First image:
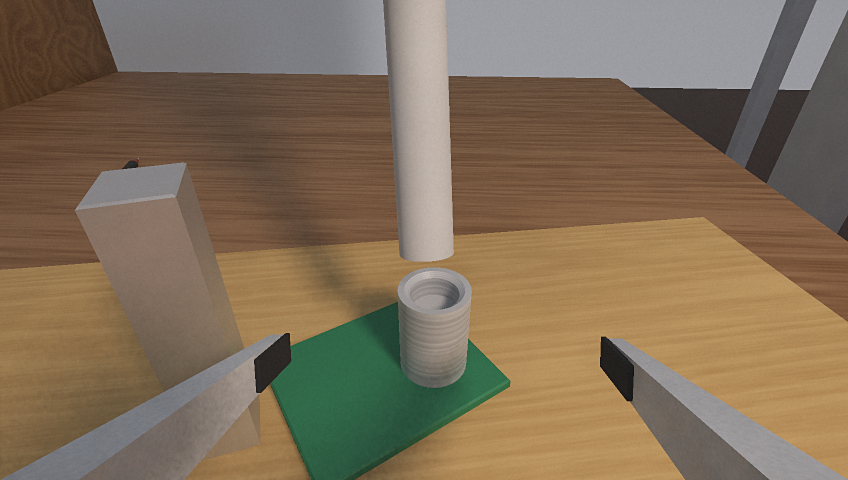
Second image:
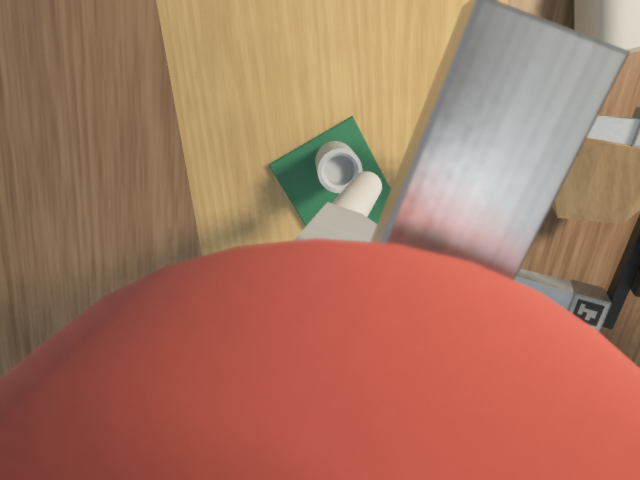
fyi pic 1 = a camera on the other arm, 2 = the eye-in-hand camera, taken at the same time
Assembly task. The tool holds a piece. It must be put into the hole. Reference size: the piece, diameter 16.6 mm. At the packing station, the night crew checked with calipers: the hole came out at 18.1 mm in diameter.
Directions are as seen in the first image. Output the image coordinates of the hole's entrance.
(434, 289)
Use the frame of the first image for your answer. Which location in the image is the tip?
(426, 253)
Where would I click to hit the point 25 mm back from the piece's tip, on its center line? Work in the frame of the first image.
(422, 171)
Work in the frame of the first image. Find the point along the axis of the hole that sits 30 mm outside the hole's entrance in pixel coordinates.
(436, 216)
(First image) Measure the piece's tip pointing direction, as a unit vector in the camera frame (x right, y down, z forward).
[0.05, 0.97, 0.26]
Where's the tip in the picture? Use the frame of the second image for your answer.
(366, 186)
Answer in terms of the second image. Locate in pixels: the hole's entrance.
(340, 171)
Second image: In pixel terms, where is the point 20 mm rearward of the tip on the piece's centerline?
(360, 195)
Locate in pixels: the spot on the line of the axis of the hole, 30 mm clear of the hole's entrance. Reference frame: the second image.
(345, 181)
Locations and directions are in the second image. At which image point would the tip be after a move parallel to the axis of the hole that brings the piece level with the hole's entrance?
(360, 177)
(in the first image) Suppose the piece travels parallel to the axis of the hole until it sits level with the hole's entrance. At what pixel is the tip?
(426, 313)
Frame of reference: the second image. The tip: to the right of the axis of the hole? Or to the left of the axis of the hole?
right
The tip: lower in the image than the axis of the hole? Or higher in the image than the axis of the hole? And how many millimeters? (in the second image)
lower, 3.9 mm
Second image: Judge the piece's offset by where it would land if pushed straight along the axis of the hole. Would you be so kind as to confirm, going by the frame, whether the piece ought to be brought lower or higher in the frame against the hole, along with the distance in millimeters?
Higher, 3.9 mm
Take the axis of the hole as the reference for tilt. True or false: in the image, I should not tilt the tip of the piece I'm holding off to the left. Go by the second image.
False
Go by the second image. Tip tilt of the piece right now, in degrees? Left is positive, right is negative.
-18°
